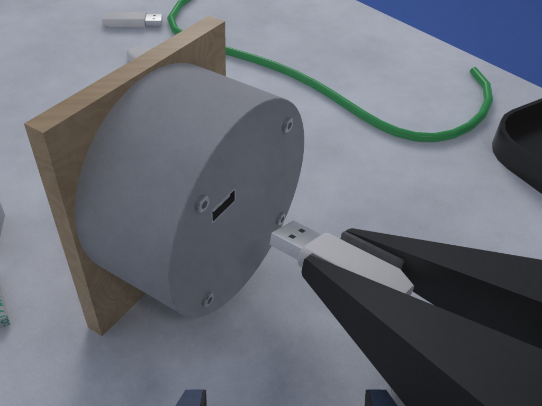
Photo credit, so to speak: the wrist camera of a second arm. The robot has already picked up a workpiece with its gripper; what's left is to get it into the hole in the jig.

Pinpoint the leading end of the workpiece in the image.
(281, 232)
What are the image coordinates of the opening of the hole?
(223, 205)
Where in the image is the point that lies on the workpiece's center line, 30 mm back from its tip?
(363, 275)
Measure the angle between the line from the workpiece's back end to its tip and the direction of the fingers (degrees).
0°
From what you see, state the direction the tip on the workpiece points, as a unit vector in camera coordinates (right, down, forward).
[-0.79, -0.40, 0.47]
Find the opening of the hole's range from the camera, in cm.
18.5 cm
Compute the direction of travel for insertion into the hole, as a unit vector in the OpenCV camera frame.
[-0.84, -0.39, 0.37]
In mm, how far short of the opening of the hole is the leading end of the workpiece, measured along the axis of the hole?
22 mm
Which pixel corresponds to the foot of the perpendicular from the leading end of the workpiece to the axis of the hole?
(279, 232)
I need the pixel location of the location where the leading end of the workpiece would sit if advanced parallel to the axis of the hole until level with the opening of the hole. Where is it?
(225, 205)
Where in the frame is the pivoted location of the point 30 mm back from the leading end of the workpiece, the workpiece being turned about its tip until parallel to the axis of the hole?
(367, 273)
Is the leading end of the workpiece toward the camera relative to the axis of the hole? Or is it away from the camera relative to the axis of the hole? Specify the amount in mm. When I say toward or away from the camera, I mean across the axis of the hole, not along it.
away, 1 mm
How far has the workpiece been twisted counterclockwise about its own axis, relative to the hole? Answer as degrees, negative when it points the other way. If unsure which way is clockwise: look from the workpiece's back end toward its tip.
-15
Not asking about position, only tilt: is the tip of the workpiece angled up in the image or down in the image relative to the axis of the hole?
up
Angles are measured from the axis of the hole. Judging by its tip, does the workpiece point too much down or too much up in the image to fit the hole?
up
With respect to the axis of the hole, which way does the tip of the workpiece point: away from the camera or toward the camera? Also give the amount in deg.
away, 7°
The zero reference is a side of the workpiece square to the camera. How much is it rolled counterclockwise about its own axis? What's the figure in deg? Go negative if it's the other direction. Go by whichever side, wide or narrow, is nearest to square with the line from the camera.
35
